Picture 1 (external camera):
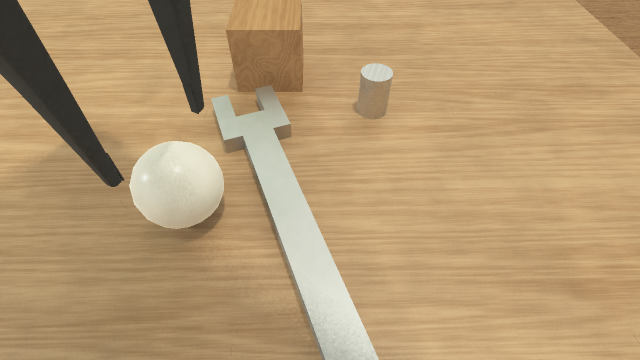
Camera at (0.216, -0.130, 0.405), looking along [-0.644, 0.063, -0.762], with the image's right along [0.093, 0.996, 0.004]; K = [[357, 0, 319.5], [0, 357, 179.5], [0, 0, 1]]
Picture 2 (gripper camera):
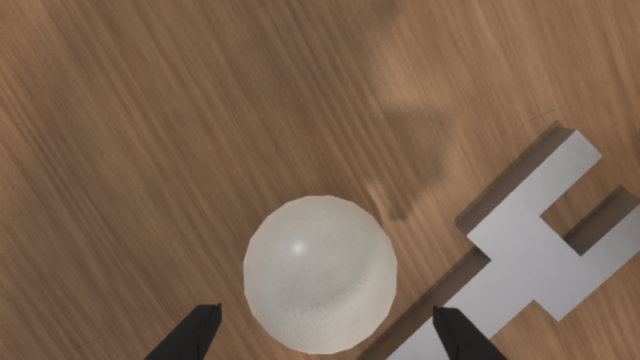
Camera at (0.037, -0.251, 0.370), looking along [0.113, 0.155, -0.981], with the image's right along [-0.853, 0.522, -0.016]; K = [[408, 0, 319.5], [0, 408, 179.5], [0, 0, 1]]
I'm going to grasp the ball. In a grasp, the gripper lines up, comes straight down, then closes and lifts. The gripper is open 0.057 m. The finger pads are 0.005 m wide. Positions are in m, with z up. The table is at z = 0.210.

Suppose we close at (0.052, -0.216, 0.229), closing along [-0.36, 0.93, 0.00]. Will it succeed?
No.
